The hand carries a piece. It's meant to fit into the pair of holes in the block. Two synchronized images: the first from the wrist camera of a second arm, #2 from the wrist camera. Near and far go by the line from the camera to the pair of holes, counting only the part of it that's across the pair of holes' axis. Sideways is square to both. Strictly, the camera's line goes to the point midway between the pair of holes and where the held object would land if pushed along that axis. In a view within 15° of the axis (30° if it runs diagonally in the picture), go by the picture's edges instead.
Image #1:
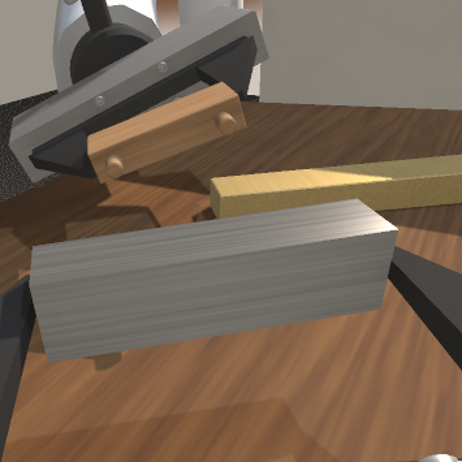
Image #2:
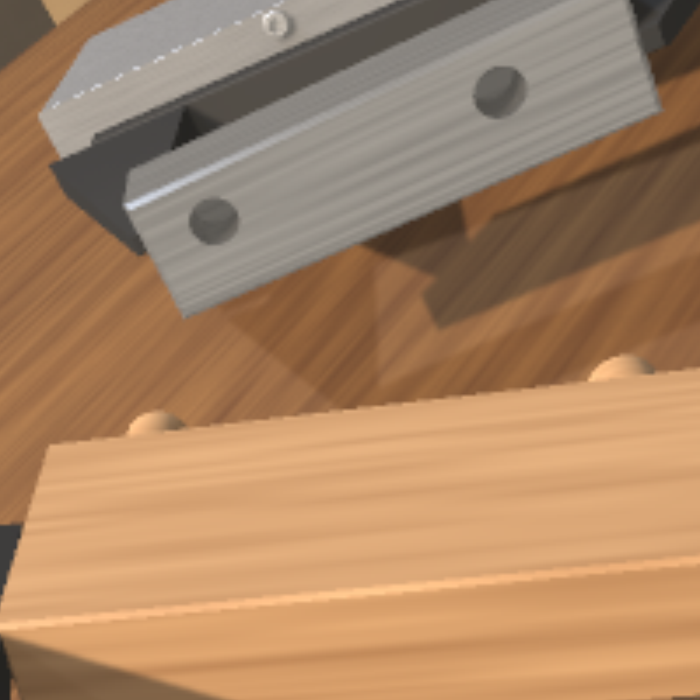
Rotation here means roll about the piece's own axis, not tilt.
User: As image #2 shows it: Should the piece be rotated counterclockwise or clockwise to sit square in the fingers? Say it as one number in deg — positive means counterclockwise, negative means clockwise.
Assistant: -5
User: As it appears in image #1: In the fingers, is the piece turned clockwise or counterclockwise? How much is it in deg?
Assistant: clockwise, 5°
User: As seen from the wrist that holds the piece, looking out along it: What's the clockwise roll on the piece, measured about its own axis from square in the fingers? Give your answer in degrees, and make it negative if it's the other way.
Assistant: -5
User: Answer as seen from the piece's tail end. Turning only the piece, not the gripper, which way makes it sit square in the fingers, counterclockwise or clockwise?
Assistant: clockwise
